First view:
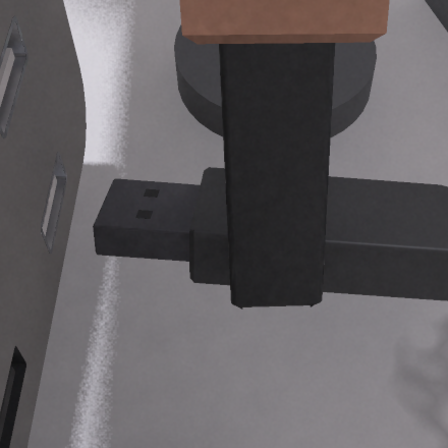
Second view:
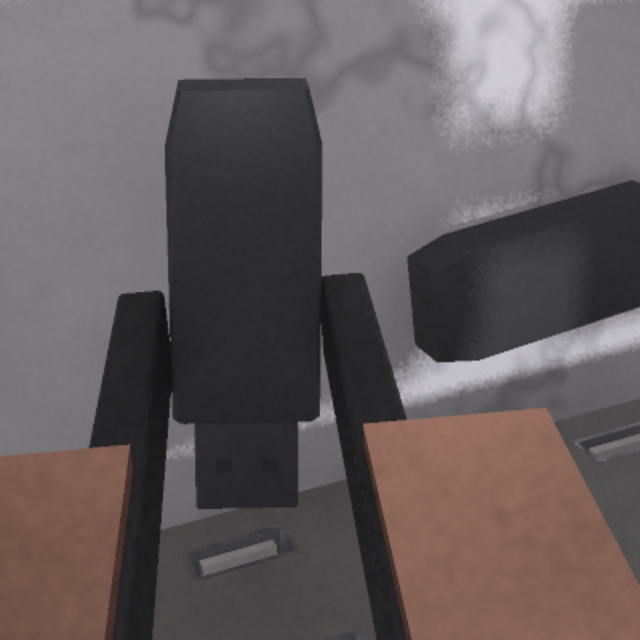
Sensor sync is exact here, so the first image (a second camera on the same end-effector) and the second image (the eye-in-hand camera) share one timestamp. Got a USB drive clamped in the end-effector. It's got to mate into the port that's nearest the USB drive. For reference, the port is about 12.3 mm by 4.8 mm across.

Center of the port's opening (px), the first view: (54, 201)
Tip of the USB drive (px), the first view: (104, 215)
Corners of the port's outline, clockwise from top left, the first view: (58, 153), (66, 177), (50, 250), (41, 228)
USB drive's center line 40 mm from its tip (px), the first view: (410, 237)
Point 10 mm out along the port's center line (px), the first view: (132, 203)
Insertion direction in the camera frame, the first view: [-1.00, -0.02, -0.04]
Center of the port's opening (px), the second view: (240, 551)
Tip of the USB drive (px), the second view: (246, 498)
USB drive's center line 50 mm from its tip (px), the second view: (242, 88)
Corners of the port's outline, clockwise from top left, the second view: (185, 554), (279, 527), (295, 549), (198, 577)
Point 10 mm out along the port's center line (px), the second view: (235, 479)
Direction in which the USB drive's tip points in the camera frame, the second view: [0.01, 0.97, 0.26]
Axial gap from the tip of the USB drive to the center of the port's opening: 7 mm
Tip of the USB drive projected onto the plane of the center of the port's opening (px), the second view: (249, 545)
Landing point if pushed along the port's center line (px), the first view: (53, 214)
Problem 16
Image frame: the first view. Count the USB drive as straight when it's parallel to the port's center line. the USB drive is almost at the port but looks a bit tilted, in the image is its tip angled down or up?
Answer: its tip is angled up.
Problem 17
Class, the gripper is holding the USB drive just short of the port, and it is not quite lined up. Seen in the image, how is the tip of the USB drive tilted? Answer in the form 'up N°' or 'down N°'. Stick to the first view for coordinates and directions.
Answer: up 3°
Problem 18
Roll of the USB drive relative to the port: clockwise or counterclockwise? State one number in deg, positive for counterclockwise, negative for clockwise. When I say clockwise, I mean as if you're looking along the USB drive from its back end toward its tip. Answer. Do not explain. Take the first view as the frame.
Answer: -20
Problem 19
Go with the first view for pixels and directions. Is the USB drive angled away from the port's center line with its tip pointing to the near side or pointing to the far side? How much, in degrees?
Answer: Far side, 1°
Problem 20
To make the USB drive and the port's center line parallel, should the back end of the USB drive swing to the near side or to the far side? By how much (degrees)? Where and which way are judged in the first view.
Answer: Far side, 1°
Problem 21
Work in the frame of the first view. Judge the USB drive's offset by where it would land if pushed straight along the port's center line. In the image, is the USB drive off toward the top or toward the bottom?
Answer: Bottom
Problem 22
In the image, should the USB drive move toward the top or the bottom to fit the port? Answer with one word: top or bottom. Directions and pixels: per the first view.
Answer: top
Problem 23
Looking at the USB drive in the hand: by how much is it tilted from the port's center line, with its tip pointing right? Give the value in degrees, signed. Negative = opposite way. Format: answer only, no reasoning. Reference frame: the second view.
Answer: -3
